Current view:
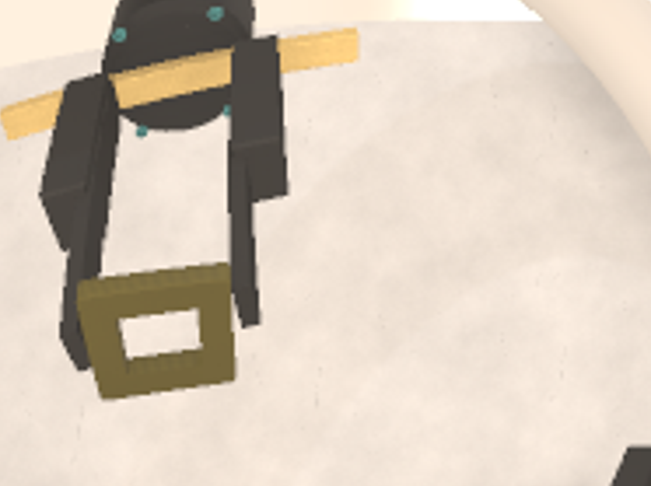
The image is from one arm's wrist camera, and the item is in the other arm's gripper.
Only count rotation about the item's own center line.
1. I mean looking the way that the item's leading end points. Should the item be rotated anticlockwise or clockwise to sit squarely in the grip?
clockwise
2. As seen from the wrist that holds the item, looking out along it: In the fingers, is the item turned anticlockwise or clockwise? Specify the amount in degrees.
10° anticlockwise
